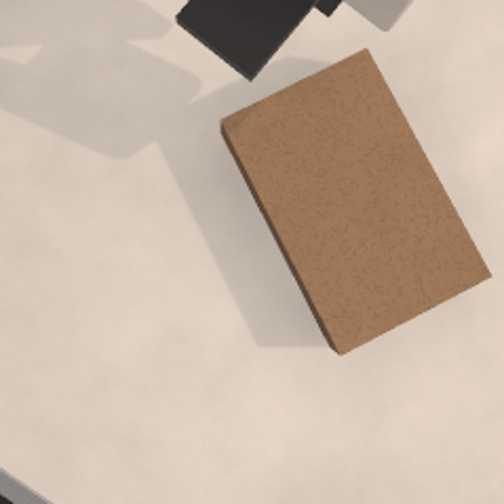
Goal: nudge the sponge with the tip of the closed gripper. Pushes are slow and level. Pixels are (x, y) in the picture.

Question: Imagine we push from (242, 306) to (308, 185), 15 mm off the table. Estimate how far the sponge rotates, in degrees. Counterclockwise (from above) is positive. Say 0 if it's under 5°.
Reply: -15

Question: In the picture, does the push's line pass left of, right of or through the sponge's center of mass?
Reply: Left of it

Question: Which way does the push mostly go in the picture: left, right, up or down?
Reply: up
